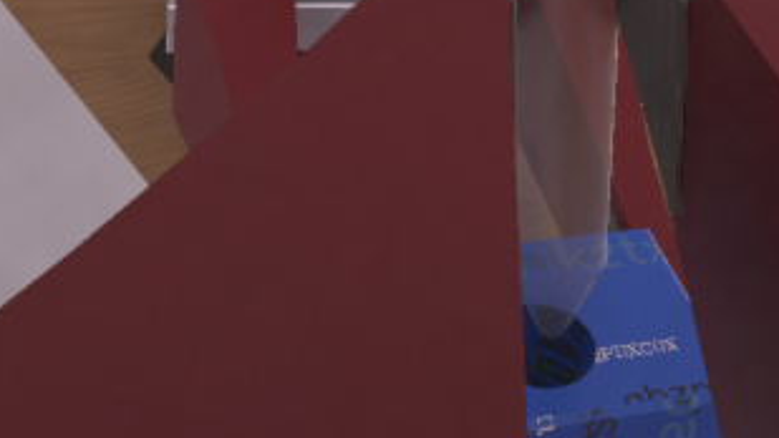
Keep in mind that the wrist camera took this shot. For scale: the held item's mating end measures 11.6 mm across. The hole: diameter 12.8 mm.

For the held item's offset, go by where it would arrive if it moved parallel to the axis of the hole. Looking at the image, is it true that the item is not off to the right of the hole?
No

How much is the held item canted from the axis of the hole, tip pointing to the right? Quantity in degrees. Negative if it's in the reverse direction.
4

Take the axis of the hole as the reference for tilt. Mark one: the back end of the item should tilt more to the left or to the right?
right

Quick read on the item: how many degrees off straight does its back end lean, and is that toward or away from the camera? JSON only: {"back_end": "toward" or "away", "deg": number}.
{"back_end": "toward", "deg": 3}

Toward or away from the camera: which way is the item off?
Away from the camera

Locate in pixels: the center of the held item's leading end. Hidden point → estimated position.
(551, 328)

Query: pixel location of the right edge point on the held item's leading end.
(564, 330)

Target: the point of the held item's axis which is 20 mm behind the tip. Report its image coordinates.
(557, 181)

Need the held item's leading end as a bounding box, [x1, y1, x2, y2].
[538, 319, 564, 338]

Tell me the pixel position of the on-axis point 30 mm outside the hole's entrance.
(567, 108)

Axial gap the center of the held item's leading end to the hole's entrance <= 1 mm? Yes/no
Yes

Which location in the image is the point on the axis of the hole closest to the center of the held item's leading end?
(540, 342)

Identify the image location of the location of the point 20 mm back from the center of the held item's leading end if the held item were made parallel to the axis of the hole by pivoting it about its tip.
(569, 176)

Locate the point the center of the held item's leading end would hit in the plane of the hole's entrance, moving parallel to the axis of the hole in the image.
(551, 330)

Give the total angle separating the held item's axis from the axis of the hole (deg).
5
